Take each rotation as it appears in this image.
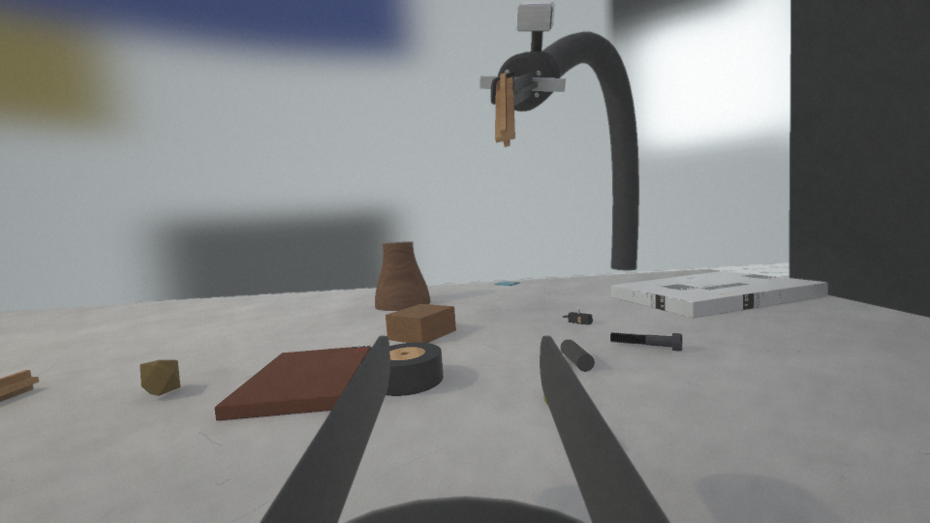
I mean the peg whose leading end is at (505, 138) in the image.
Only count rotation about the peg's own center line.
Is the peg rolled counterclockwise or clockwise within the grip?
counterclockwise
